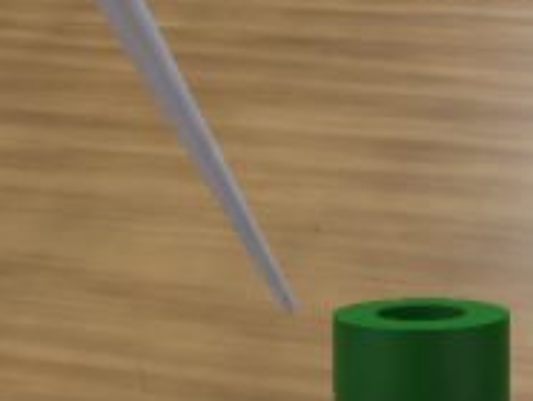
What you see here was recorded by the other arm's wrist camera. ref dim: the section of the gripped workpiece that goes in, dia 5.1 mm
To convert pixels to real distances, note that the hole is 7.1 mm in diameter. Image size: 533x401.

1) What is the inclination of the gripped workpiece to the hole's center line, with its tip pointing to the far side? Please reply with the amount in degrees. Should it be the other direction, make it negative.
-12
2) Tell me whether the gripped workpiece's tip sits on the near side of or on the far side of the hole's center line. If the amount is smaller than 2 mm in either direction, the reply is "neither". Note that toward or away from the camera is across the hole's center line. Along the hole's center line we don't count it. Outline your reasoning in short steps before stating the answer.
Tip at (291, 310), hole at (420, 312)
Gap along the axis ≈ 1.4 mm
Pushed straight in, it lands at (292, 329)
Its miss has a component of 14.3 px to the near side
Scale that way ≈ 2.43 px/mm
Offset = 14.3 / 2.43 = 5.9 mm
So: Near side
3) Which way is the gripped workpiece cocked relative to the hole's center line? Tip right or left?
Right
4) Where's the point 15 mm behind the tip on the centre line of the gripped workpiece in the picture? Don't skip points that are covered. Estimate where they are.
(192, 132)
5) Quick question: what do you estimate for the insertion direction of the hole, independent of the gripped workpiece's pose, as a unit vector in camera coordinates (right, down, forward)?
[0.01, 1.00, 0.07]
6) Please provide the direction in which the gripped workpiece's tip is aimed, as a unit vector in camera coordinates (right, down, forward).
[0.49, 0.86, -0.10]
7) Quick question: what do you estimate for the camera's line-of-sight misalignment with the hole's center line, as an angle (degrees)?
80°
